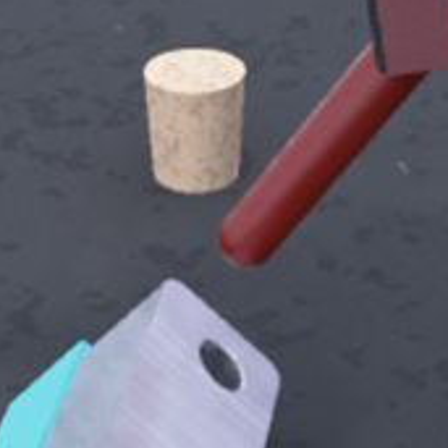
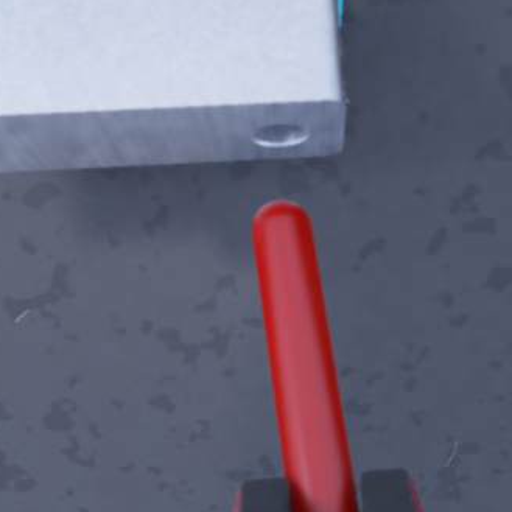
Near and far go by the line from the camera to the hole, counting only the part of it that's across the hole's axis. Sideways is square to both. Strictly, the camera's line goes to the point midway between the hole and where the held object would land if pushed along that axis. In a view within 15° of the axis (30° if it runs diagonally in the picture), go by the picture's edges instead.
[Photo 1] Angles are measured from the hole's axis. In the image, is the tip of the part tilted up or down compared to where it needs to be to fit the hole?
down
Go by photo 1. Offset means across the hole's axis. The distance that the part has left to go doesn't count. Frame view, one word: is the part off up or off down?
up
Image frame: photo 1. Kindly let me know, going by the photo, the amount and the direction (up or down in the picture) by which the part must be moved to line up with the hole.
Down, 11.6 mm
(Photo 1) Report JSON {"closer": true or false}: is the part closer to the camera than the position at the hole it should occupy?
{"closer": true}
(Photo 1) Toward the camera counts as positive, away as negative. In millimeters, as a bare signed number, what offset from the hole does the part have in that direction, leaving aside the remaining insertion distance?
4.3
